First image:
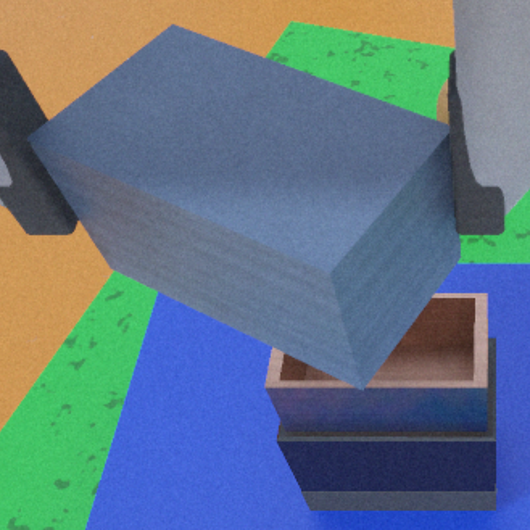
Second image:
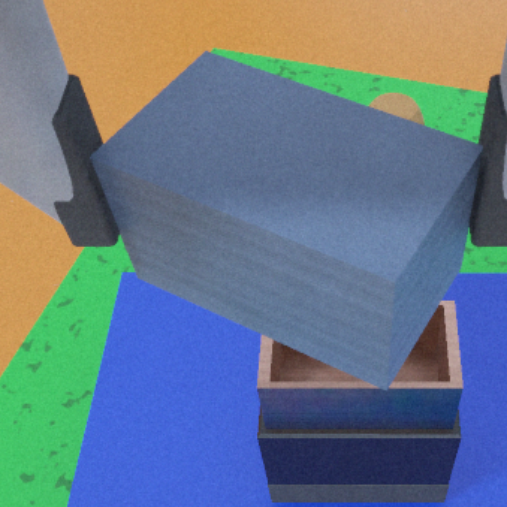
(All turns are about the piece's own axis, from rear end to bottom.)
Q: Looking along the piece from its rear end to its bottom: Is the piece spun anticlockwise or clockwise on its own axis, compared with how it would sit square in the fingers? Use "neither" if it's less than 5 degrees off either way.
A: clockwise
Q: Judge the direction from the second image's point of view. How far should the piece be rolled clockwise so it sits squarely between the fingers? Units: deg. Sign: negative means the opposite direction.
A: -28
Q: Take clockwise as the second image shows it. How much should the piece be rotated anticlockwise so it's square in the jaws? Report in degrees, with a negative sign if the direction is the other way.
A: +28
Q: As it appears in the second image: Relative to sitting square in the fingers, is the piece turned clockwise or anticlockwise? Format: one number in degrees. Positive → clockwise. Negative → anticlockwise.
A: +28
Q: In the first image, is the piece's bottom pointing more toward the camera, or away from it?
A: away
